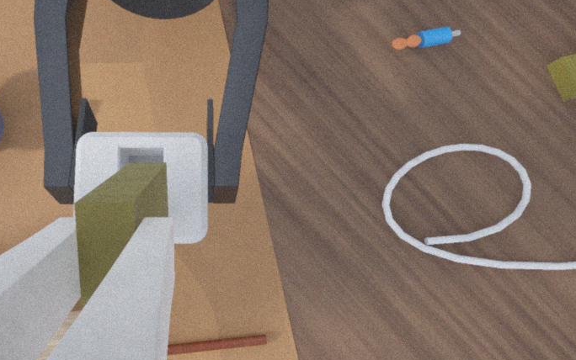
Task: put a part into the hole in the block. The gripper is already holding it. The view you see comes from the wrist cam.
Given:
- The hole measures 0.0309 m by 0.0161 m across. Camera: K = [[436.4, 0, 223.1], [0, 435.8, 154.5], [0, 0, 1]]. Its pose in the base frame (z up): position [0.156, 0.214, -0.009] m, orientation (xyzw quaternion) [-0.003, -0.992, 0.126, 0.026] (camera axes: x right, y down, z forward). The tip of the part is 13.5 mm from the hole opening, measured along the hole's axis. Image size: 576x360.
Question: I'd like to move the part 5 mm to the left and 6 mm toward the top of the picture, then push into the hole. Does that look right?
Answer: No. Swing the part's back end 3 degrees to the right and 17 degrees toward the top of the picture, pivoting on its leading end. Then make that move, and push it straight in.
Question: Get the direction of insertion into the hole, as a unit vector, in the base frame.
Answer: [0.00, -0.10, -1.00]
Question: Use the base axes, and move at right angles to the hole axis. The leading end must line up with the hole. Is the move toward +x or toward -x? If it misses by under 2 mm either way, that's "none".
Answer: +x
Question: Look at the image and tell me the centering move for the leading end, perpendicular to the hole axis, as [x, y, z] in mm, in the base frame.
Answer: [4.8, -5.7, 0.5]
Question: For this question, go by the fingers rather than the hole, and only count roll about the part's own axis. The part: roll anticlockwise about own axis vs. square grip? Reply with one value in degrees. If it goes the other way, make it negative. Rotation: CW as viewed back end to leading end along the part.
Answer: 1
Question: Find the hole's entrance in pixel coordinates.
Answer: (140, 188)
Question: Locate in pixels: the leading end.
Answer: (149, 202)
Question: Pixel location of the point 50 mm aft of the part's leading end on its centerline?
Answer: (111, 259)
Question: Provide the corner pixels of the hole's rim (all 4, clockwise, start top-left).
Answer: (119, 147), (163, 147), (162, 231), (117, 231)
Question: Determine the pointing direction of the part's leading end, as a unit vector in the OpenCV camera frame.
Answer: [0.00, -0.14, 0.99]
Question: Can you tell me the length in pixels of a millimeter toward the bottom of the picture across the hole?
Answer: 2.7
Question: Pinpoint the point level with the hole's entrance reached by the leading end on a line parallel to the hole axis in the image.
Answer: (153, 204)
